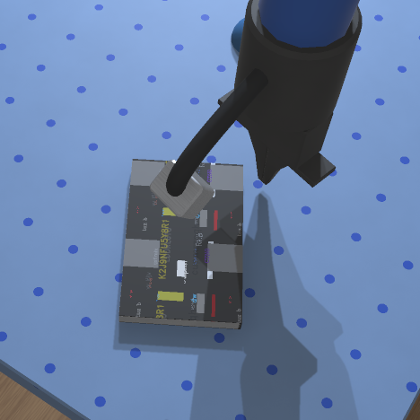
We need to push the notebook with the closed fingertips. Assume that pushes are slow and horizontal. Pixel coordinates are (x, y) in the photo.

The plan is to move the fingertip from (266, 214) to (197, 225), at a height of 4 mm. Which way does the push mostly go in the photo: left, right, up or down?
left

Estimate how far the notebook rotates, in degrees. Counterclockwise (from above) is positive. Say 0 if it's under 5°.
13
